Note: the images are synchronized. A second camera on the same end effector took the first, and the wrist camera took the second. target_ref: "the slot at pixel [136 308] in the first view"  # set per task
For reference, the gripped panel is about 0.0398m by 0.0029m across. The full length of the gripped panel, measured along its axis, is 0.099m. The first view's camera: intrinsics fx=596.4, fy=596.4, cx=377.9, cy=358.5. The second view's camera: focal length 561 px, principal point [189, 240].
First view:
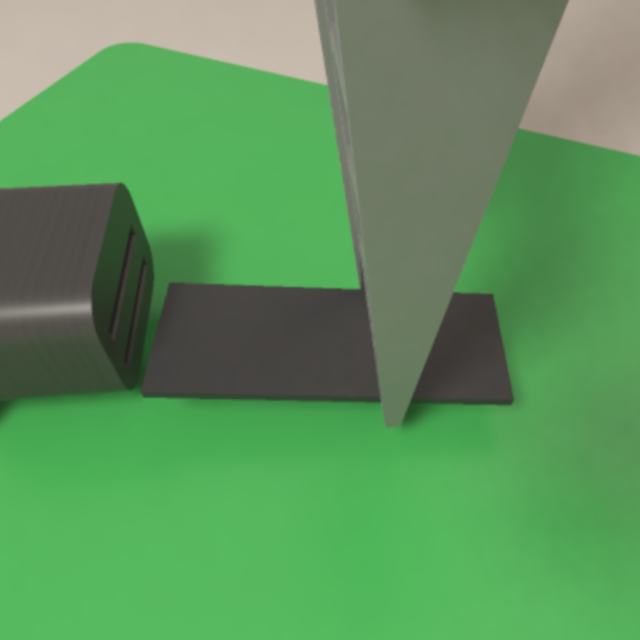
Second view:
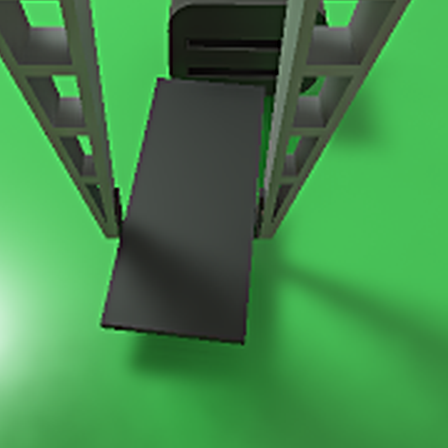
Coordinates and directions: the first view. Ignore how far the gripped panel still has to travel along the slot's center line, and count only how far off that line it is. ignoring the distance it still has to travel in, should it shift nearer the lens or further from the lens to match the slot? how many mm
further from the lens, 7.5 mm

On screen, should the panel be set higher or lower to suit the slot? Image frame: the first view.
higher

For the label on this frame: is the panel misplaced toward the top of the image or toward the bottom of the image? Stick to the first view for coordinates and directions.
Bottom

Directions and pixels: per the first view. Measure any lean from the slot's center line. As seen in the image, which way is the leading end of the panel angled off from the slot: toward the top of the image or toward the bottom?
top
